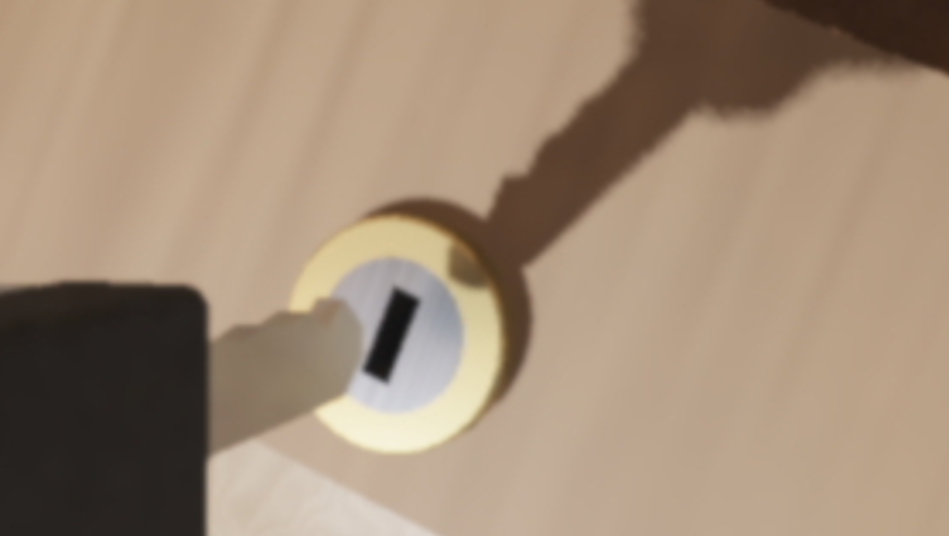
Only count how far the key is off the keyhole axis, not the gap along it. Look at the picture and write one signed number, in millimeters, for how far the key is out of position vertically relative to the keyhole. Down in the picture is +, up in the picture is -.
-0.8 mm
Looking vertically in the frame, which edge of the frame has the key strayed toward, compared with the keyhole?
The top edge
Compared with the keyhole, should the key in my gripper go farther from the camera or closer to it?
It should go farther from the camera.
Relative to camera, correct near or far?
Far
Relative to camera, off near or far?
Near
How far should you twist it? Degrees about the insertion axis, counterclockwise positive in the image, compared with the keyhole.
-22
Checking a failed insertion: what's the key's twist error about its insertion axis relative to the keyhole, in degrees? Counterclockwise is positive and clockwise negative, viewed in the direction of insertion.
22°
